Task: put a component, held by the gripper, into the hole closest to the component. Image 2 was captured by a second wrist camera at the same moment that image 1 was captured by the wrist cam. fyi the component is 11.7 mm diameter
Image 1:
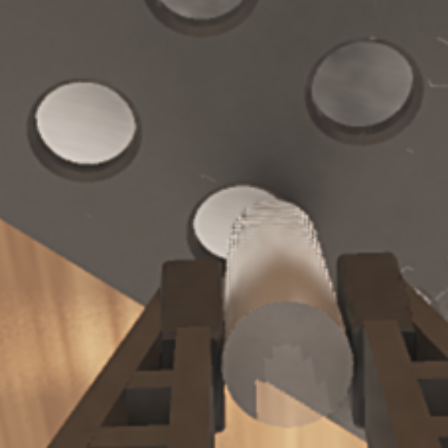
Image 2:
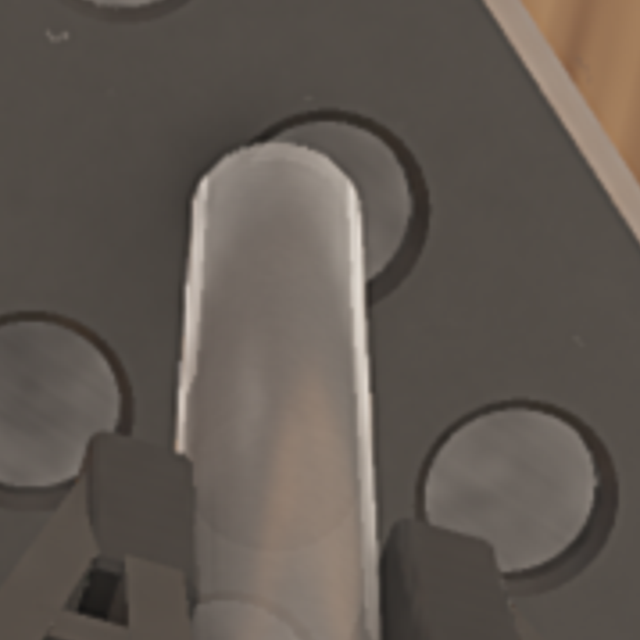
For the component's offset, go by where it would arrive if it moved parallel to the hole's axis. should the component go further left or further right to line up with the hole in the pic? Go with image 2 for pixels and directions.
further right

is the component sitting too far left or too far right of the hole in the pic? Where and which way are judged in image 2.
too far left

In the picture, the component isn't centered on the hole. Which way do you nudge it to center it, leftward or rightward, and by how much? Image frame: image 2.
Rightward, 3.9 mm

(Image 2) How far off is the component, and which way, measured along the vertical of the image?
0.7 mm toward the top

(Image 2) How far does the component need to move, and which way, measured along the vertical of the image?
0.7 mm toward the bottom

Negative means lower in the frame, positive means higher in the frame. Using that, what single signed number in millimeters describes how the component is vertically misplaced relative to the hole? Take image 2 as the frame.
+0.7 mm

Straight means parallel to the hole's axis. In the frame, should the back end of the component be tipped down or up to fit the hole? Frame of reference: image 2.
up

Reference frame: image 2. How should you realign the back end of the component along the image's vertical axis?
Tilt it up

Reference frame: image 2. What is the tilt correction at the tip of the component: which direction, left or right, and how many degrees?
Left, 5.0°

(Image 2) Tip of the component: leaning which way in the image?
Right

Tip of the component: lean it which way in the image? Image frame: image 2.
Left
